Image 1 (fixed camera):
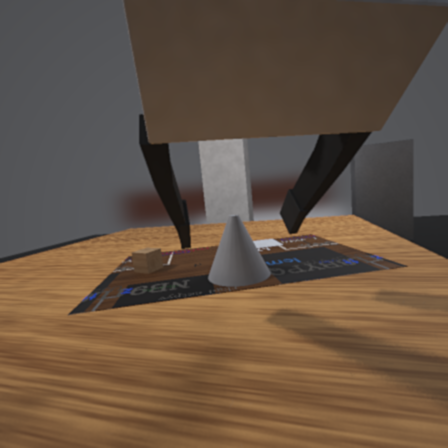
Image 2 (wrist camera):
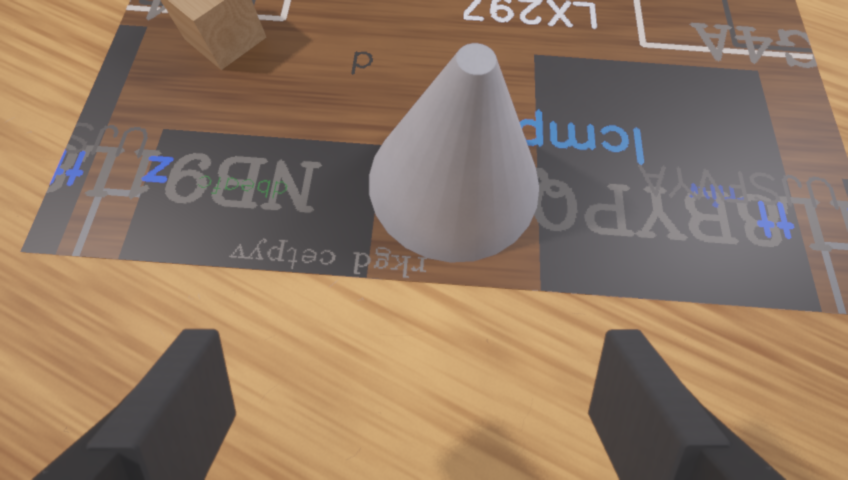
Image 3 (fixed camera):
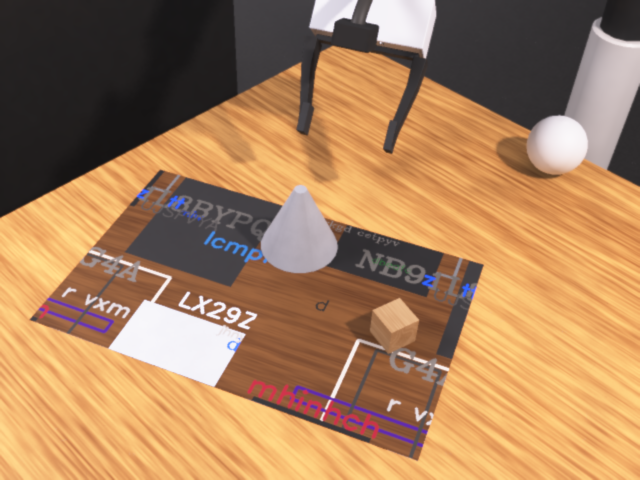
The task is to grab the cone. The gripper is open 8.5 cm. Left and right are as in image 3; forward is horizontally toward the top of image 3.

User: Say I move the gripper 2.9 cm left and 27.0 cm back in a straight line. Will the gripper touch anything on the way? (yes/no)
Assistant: yes
